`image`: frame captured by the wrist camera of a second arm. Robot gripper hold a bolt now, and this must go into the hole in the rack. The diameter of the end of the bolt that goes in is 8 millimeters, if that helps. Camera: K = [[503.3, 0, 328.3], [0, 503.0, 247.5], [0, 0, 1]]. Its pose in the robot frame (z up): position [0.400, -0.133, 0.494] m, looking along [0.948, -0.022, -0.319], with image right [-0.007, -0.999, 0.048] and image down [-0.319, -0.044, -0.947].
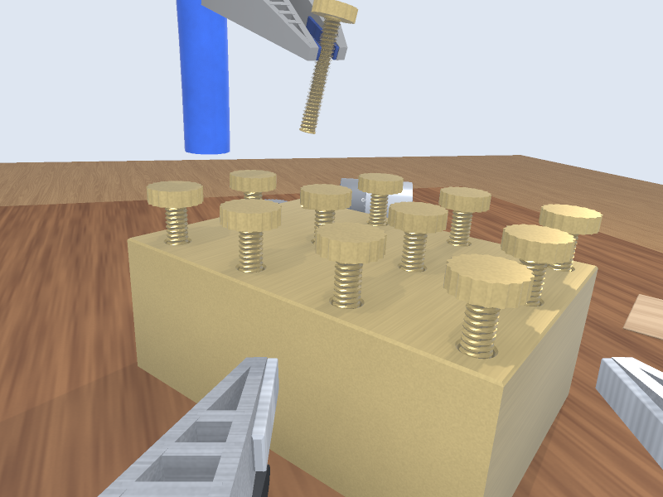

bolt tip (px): (307, 131)
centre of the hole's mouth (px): (310, 206)
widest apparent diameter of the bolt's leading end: 17 px
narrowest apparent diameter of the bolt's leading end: 2 px
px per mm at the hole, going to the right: 2.1
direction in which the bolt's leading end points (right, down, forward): [-0.24, 0.92, 0.31]
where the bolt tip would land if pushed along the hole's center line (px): (304, 207)
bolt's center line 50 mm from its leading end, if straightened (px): (311, 12)

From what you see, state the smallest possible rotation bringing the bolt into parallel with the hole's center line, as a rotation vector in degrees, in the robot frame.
[-11, 0, 0]

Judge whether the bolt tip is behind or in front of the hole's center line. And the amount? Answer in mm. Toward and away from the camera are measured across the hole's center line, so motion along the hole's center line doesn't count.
in front, 1.8 mm

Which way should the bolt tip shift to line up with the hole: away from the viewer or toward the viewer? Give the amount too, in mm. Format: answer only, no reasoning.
away, 1.8 mm

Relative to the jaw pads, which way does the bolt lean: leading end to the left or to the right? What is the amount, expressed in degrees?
left, 14°

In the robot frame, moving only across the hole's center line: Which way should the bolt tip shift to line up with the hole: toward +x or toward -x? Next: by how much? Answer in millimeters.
+x, 1.8 mm

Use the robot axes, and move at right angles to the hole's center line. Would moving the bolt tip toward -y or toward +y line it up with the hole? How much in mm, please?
-y, 2.7 mm
